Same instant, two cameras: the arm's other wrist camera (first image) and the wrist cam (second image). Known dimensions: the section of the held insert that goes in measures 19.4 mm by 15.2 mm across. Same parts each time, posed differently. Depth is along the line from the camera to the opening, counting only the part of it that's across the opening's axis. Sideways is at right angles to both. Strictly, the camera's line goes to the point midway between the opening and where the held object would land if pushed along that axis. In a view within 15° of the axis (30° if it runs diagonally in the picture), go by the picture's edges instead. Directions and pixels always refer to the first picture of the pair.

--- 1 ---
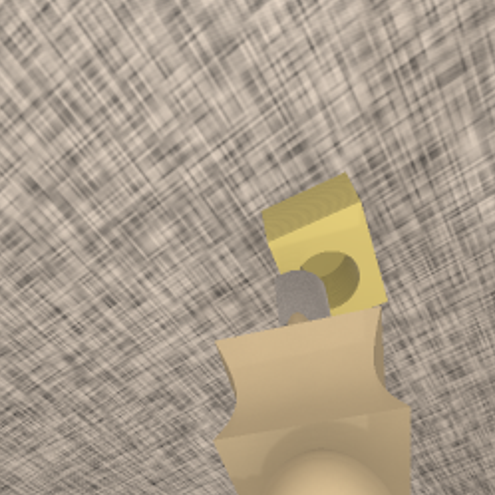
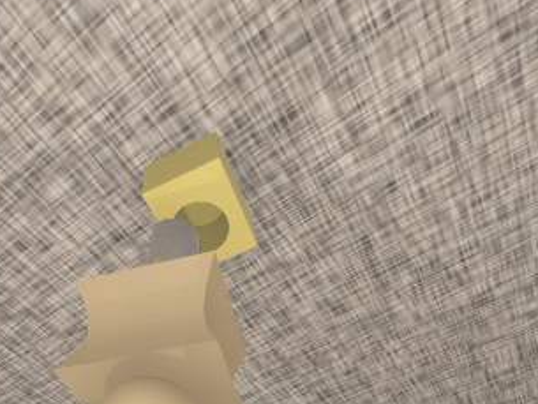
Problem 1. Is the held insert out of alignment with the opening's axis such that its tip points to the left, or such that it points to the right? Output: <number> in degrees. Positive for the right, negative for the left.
+4

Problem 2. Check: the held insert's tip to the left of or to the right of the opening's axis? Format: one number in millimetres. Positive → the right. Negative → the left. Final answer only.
-10

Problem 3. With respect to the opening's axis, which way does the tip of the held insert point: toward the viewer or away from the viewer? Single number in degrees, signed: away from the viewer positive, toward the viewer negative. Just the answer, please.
-4

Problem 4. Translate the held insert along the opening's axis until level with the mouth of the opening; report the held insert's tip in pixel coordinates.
[295, 292]

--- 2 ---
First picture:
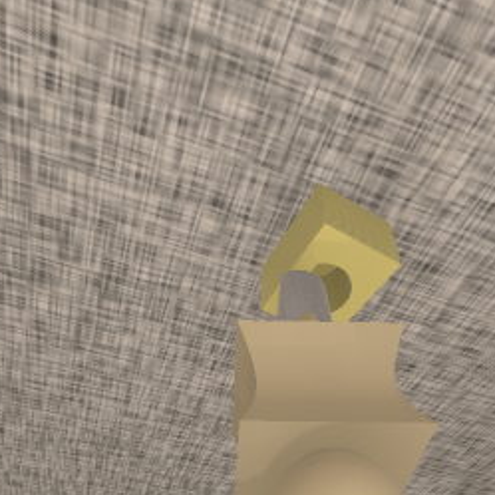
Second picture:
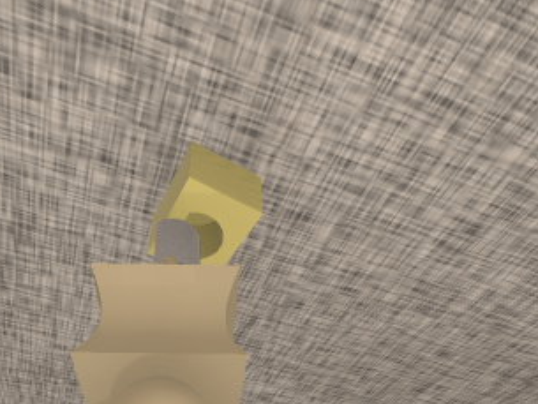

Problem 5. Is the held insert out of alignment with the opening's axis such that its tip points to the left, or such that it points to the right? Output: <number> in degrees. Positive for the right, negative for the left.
-2

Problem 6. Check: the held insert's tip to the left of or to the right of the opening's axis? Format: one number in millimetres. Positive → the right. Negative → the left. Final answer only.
-7

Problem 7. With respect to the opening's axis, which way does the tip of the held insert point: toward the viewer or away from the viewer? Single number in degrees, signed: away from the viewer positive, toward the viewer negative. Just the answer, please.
+1

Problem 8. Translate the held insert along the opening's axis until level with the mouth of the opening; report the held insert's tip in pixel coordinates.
[295, 289]

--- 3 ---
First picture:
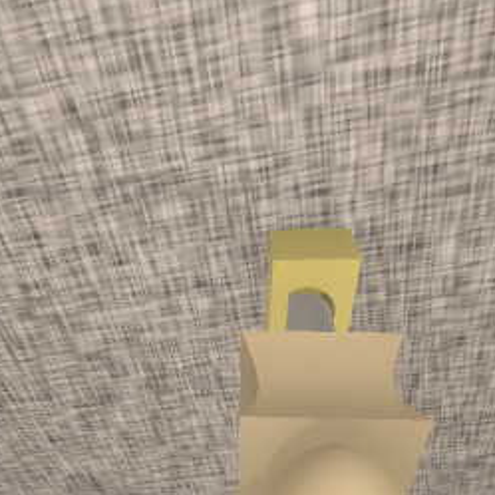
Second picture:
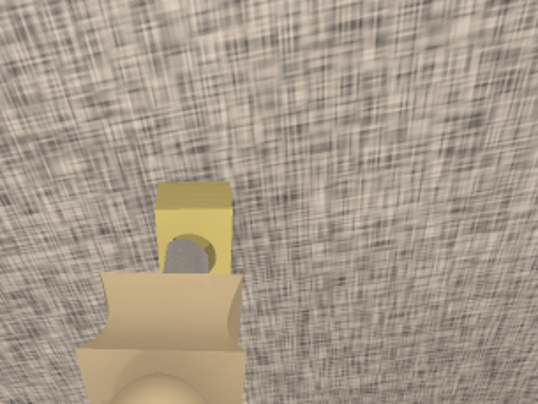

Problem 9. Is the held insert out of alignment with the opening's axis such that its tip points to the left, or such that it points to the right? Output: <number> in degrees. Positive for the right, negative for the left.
+2

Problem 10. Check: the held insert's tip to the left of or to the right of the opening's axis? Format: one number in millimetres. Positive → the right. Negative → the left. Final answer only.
-1

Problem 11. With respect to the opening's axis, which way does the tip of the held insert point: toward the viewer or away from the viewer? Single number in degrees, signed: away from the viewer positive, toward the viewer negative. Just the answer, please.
+1

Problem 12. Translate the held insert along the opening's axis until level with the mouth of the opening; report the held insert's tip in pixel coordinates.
[300, 303]

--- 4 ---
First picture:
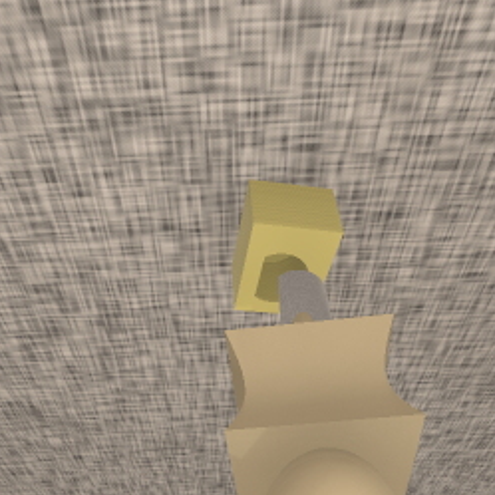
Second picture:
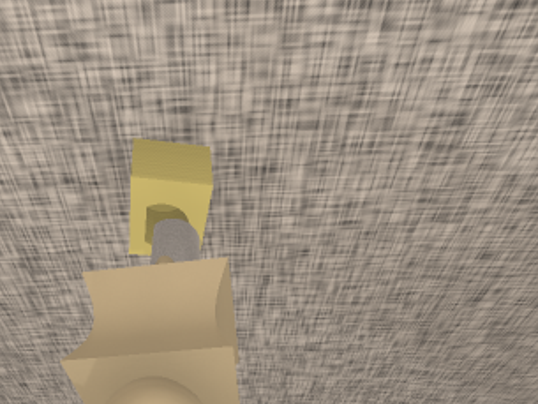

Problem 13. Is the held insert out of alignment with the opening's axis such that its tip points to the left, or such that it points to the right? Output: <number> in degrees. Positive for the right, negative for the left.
+1

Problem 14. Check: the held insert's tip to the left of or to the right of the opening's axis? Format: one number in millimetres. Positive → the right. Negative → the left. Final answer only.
+5

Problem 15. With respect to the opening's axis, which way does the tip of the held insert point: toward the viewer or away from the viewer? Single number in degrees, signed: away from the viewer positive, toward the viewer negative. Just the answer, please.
+7

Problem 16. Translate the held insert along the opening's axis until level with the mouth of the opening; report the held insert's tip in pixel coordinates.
[292, 270]
